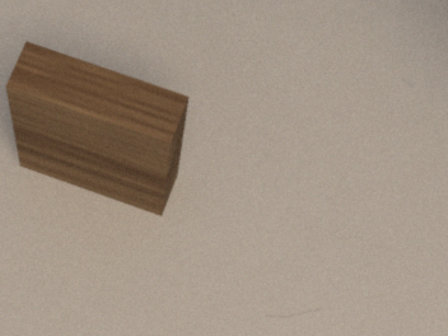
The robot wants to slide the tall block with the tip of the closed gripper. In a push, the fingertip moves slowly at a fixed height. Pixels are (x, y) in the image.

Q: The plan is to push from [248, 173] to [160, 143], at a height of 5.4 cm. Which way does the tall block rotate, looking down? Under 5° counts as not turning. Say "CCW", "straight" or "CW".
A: straight
